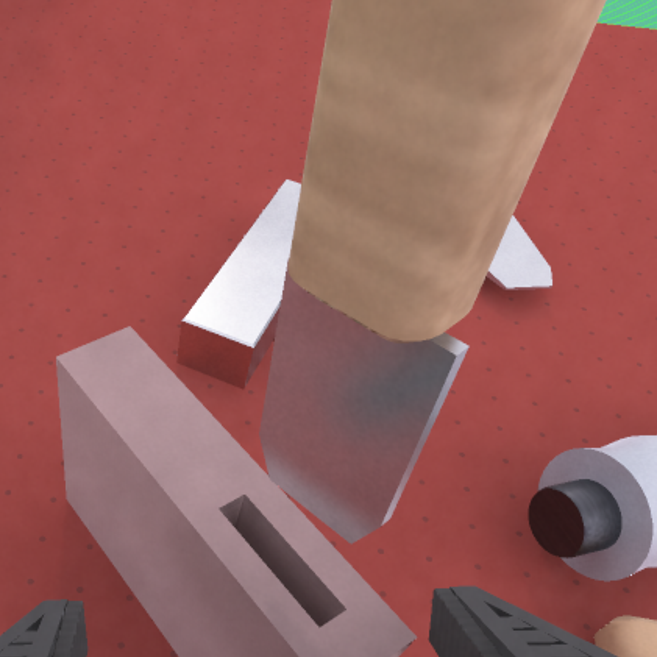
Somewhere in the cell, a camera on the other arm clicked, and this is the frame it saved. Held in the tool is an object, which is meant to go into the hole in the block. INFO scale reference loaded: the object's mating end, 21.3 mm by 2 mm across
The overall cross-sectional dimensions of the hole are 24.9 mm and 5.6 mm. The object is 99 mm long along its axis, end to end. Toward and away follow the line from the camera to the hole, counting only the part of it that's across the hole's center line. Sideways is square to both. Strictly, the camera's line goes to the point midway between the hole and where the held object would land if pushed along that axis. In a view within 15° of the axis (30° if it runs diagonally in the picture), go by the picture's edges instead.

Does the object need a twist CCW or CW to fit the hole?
It needs a 7° twist CW.
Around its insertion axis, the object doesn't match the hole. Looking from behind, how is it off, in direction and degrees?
Counter-clockwise by 7°
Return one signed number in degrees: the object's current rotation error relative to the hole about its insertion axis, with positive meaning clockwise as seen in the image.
-7
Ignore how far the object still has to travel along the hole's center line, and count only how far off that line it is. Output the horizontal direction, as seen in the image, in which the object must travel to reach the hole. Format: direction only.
left
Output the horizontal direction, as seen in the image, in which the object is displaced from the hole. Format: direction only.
right
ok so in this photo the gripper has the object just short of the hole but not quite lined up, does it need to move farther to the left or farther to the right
farther to the left
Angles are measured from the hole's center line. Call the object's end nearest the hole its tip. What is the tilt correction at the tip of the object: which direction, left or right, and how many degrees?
Left, 5°
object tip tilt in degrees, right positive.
5
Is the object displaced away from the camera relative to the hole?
Yes
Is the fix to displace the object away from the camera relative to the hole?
No
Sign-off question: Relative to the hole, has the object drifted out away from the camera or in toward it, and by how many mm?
Out away from the camera, 2.3 mm
